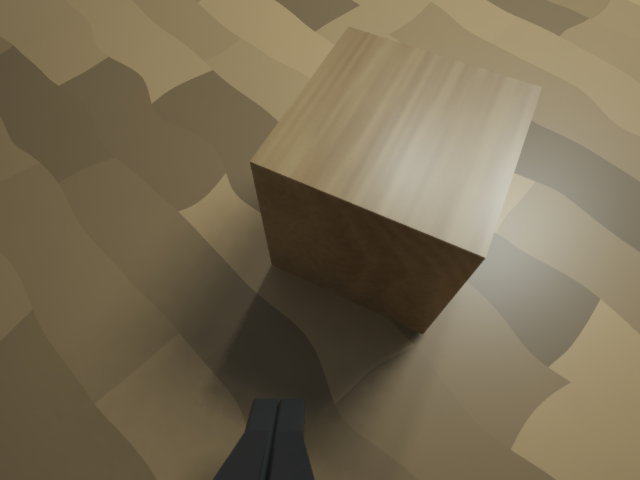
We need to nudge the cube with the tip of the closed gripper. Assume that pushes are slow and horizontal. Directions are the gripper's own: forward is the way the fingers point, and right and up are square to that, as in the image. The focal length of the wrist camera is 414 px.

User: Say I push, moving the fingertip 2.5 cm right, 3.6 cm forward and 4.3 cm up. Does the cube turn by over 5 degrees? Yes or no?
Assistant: No
